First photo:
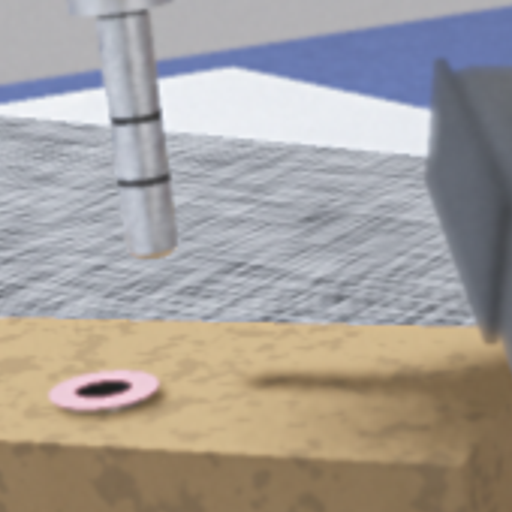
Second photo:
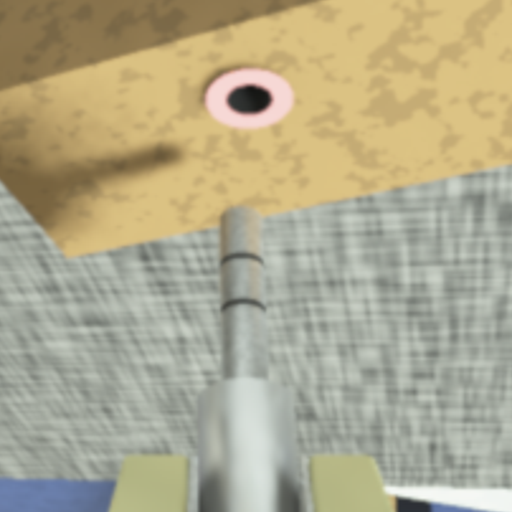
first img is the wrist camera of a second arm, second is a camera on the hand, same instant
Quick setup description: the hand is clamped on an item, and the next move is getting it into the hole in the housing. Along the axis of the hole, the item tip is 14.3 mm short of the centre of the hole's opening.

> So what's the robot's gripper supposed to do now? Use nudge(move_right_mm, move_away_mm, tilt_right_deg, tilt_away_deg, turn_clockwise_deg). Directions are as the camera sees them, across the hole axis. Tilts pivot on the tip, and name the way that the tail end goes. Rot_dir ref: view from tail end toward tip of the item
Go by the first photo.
nudge(-7.9, -5.3, 1, 0, 0)
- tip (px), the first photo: (153, 254)
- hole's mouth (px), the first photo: (103, 389)
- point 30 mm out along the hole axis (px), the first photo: (72, 142)
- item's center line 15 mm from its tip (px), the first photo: (138, 132)
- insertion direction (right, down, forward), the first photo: [0.12, 0.97, 0.22]
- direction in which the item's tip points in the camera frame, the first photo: [0.13, 0.97, 0.22]
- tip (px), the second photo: (240, 213)
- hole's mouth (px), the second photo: (249, 99)
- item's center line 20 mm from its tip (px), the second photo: (243, 332)
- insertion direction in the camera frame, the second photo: [0.04, -0.79, 0.61]
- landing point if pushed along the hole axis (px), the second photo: (238, 140)
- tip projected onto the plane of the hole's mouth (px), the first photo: (167, 367)
